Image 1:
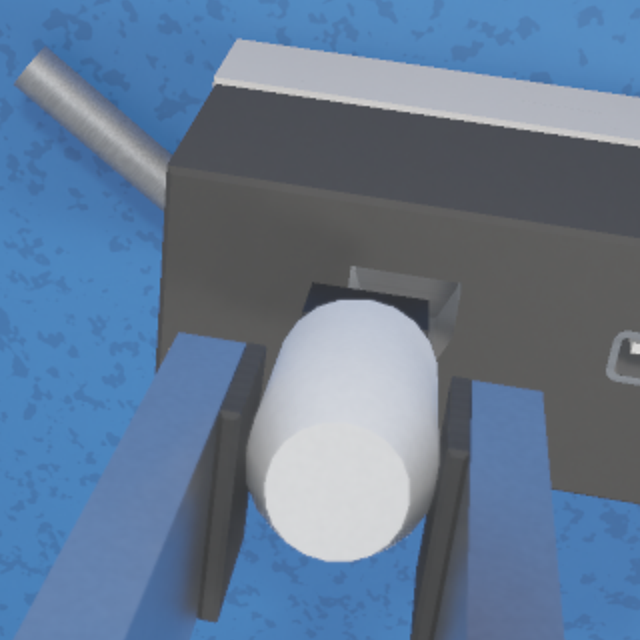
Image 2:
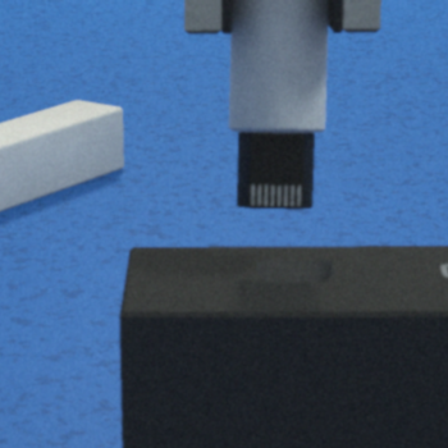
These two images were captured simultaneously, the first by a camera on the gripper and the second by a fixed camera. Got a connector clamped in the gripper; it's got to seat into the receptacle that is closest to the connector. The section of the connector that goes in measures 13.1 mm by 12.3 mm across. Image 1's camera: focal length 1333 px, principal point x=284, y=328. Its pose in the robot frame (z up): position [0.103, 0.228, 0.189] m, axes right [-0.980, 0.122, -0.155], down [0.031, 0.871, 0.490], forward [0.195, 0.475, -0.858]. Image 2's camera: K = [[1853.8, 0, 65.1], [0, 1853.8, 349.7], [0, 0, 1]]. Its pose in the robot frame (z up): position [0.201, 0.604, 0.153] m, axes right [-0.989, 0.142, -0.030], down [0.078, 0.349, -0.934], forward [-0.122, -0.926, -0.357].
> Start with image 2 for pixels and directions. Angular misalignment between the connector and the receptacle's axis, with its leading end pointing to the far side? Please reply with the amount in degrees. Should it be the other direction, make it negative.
-14
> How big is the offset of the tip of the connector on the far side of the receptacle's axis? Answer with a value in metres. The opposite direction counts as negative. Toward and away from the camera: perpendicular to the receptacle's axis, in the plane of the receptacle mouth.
+0.002
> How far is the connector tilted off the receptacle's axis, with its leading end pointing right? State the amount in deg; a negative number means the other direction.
-1
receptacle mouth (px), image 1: x=399, y=320
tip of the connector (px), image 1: x=362, y=342
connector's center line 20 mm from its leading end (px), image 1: x=352, y=399
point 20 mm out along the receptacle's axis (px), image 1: x=384, y=410
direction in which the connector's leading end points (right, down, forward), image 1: [0.10, -0.27, 0.96]
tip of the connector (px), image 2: x=274, y=207
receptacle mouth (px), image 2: x=295, y=271
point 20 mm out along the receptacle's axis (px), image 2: x=296, y=160
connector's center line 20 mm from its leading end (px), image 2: x=277, y=91
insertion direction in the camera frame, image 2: [0.03, 0.93, 0.36]
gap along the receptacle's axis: 0.011 m
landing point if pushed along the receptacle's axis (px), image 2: x=273, y=267
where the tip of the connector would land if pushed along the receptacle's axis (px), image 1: x=372, y=297
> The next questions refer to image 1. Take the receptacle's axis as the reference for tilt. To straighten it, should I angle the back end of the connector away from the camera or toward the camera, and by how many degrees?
Away from the camera, 14 degrees
